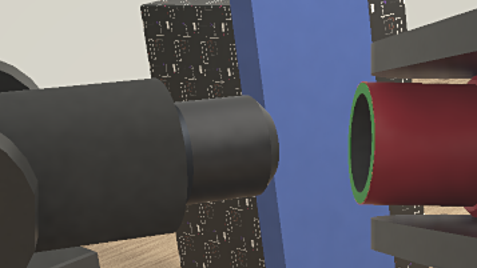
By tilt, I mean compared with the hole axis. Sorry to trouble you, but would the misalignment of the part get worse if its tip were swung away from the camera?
Yes
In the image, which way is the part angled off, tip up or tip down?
Tip up
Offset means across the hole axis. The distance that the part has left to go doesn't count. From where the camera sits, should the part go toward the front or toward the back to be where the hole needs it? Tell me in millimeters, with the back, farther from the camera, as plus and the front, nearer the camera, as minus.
+6.9 mm
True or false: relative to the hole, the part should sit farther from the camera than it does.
True
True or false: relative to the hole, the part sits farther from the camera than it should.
False
